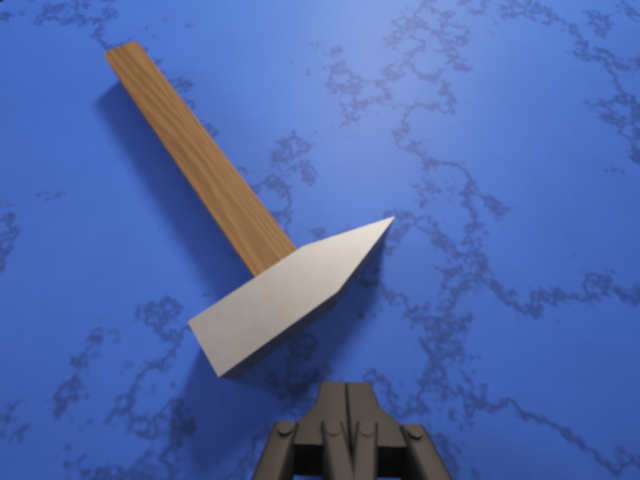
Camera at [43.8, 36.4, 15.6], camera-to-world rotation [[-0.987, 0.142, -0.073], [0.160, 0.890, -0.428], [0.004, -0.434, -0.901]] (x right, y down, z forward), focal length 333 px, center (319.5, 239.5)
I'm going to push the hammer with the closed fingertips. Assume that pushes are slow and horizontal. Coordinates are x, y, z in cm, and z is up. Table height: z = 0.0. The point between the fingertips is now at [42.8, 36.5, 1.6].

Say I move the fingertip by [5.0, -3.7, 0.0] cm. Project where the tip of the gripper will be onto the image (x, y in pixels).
[209, 320]

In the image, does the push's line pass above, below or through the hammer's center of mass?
Below it

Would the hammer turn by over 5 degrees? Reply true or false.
true
